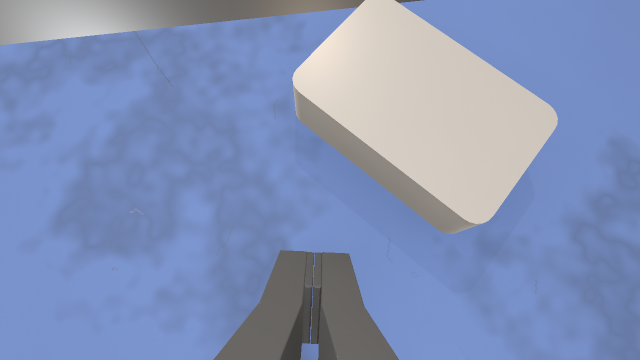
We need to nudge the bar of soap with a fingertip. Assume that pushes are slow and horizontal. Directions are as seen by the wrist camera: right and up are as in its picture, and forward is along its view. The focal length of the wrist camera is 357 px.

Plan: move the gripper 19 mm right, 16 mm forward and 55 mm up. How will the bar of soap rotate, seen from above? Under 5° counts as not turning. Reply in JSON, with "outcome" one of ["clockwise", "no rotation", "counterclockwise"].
{"outcome": "clockwise"}
